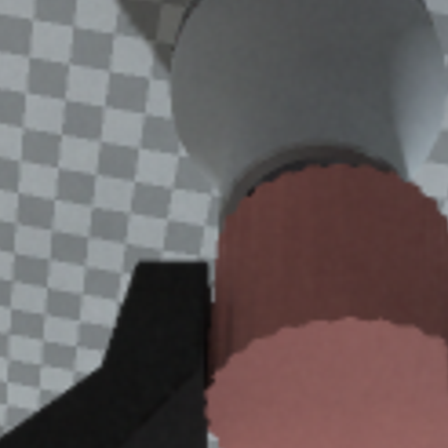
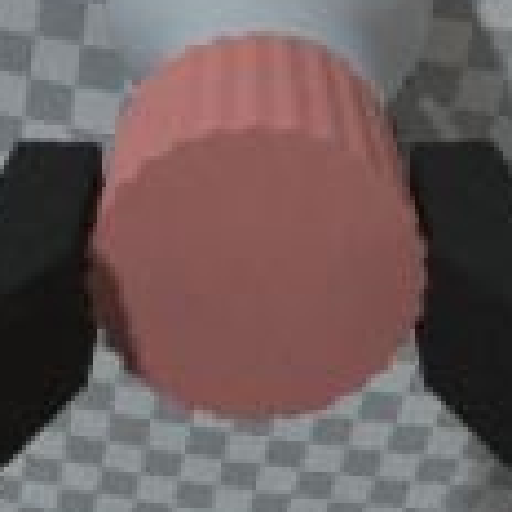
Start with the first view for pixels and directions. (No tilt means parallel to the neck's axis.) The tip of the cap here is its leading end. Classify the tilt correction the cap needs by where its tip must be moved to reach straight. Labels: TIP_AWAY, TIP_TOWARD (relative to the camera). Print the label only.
TIP_AWAY

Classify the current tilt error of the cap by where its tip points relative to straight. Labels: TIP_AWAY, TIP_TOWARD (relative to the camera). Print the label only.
TIP_TOWARD

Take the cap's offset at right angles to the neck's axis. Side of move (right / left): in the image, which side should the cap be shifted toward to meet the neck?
Left
